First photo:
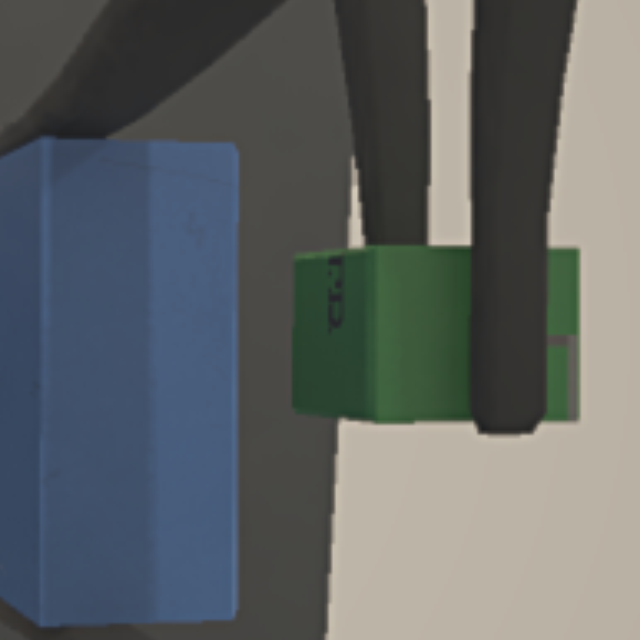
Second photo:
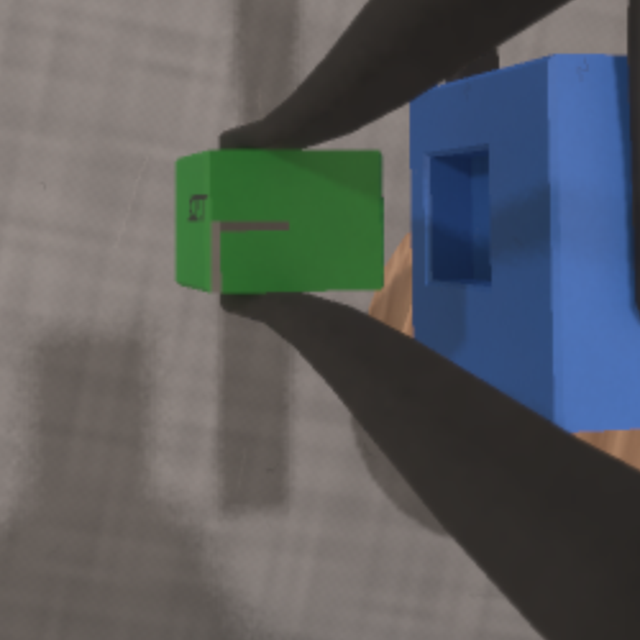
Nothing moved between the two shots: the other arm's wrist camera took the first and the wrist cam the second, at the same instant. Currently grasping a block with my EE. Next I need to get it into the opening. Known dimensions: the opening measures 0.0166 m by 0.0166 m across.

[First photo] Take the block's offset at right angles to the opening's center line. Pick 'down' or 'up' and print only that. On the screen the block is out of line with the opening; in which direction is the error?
up
